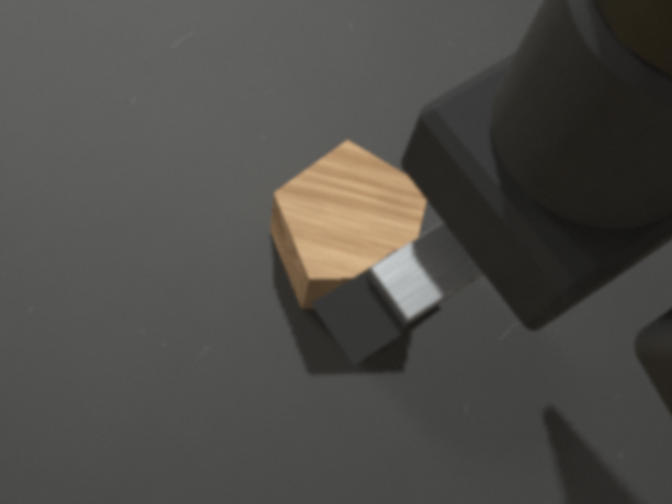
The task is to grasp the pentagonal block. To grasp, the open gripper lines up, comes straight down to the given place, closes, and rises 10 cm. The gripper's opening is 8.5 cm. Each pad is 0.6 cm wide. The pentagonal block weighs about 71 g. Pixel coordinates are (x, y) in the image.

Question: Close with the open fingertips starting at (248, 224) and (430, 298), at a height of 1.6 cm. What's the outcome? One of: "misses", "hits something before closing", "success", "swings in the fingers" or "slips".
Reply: success
